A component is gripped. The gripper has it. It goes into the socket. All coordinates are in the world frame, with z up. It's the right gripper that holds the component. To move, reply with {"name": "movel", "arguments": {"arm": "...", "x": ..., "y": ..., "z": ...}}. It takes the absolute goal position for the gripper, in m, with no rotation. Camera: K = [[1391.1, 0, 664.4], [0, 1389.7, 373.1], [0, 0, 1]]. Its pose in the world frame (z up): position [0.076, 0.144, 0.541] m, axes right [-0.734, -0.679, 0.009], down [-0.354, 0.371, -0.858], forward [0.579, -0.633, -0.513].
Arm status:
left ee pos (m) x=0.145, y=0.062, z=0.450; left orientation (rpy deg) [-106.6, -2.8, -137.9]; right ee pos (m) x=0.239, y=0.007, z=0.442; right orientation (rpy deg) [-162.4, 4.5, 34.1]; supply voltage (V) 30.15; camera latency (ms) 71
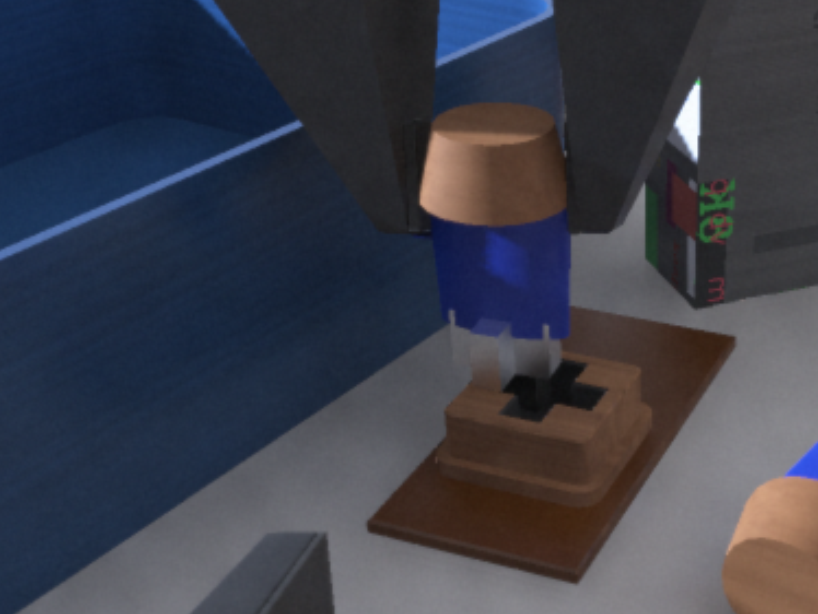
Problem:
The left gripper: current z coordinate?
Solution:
0.450 m
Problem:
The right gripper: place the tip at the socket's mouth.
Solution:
{"name": "movel", "arguments": {"arm": "right", "x": 0.230, "y": 0.007, "z": 0.441}}
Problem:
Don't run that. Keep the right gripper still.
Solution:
{"name": "movel", "arguments": {"arm": "right", "x": 0.239, "y": 0.007, "z": 0.442}}
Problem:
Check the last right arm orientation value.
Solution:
[-162.4, 4.5, 34.1]
